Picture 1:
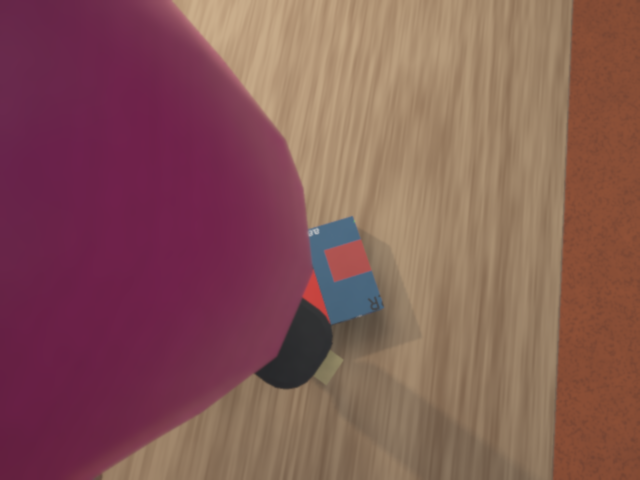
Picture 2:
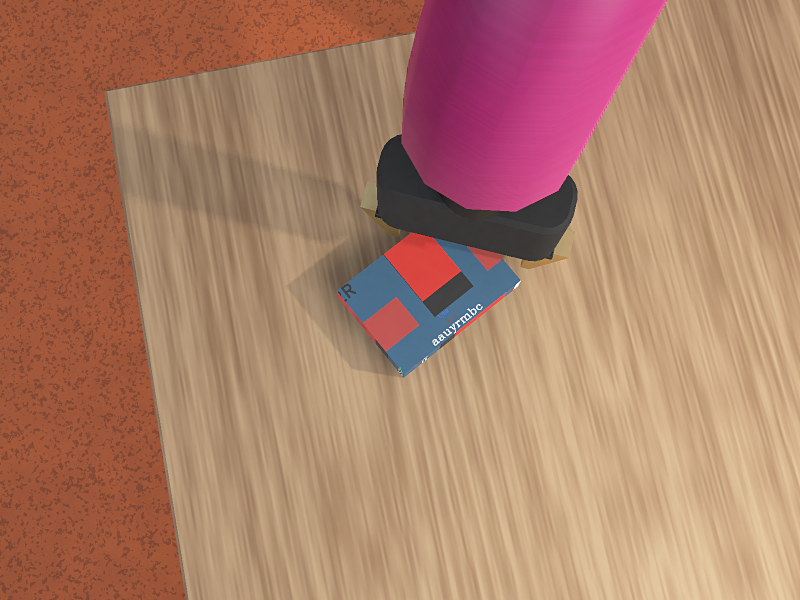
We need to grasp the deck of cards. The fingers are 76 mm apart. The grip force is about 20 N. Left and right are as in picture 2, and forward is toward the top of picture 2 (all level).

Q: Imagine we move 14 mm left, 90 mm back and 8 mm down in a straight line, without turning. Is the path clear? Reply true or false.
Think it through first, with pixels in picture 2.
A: Path of the gripper's tip: [461, 241] to [438, 390]
Height above the table: 9 mm to 1 mm
After 7 mm, a finger hits the deck of cards at [396, 245].
Answer: false
